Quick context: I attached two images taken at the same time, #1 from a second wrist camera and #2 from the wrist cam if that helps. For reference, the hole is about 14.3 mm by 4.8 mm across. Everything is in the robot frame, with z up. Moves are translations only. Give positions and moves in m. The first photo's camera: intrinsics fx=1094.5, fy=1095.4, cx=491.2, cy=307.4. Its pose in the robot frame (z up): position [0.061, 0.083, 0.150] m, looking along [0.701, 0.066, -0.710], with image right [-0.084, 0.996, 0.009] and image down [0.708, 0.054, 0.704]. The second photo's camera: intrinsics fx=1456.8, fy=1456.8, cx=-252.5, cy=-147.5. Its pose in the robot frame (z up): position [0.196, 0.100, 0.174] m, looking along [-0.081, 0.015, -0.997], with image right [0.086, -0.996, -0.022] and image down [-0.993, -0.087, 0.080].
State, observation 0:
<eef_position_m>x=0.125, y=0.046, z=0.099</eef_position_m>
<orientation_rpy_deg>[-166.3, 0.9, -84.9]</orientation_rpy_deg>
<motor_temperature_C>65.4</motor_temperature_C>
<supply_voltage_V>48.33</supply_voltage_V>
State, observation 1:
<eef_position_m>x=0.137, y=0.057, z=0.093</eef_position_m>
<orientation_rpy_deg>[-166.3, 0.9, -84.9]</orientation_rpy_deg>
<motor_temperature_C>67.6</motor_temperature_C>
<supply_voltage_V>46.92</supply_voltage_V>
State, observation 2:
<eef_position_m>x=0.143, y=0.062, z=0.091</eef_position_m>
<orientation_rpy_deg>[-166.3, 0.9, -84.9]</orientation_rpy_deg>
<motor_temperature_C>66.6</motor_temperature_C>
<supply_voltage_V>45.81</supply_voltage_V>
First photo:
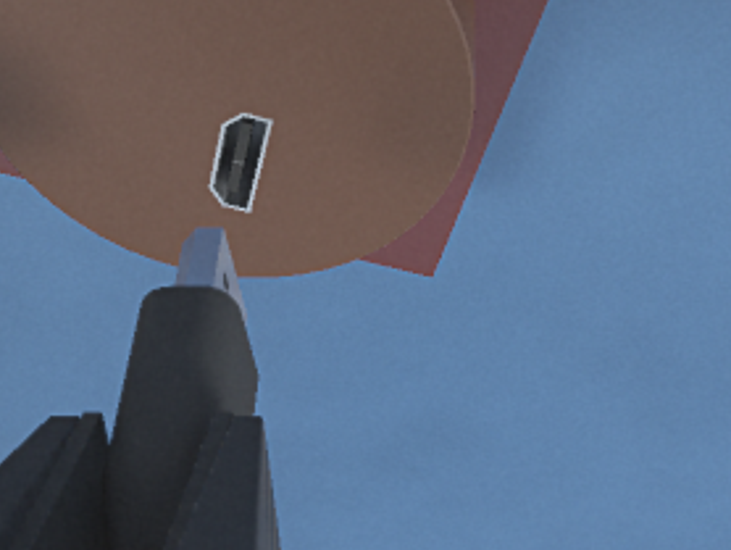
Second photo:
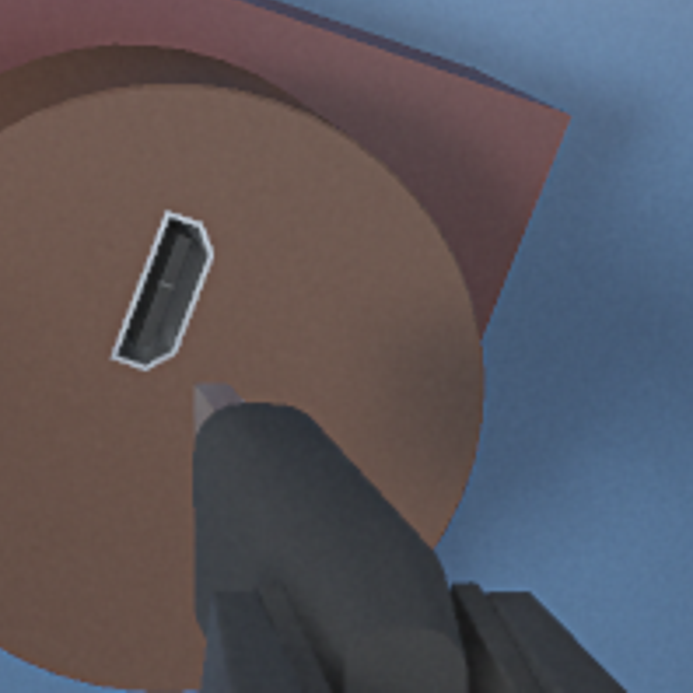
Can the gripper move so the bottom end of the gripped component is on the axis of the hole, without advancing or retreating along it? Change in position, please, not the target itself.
x=0.005, y=-0.002, z=0.000
